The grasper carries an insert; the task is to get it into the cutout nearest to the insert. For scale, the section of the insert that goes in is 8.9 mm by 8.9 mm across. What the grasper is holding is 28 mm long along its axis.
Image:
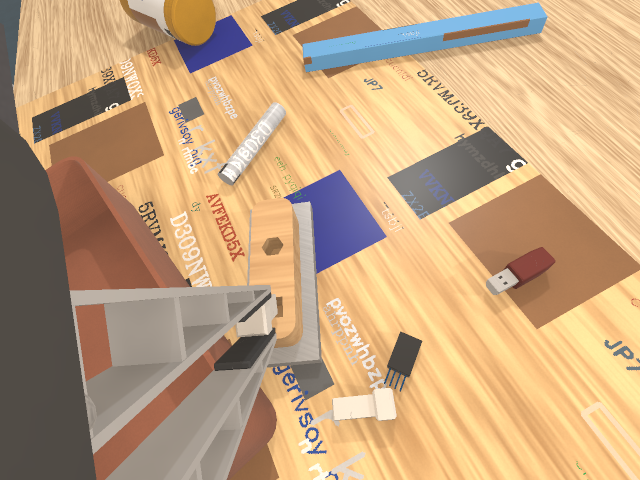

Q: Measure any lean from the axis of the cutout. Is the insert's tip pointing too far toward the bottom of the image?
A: No

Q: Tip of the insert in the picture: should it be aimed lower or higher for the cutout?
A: lower

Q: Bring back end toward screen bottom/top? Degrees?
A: Toward screen top, 31°
